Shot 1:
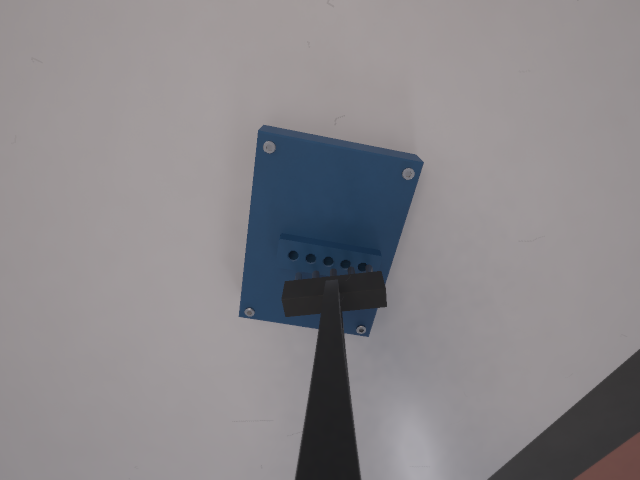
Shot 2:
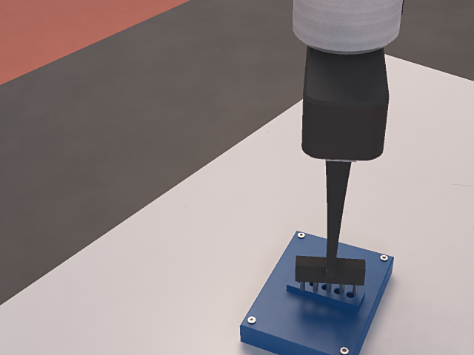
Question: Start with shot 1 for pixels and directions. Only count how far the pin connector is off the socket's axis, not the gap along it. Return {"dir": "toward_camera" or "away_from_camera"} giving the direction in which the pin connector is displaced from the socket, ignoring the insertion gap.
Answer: {"dir": "away_from_camera"}
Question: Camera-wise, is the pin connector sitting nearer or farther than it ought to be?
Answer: farther
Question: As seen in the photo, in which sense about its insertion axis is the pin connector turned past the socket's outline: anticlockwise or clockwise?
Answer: anticlockwise
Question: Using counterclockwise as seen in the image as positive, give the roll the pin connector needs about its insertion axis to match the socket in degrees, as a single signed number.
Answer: -18
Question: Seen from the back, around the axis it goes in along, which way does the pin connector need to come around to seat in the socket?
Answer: Clockwise
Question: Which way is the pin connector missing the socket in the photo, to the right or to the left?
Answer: It's missing it to the right.
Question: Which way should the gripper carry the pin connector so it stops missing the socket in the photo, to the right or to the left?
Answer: It should carry it to the left.
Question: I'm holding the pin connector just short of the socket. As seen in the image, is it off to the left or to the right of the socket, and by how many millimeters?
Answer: To the right, 2.3 mm
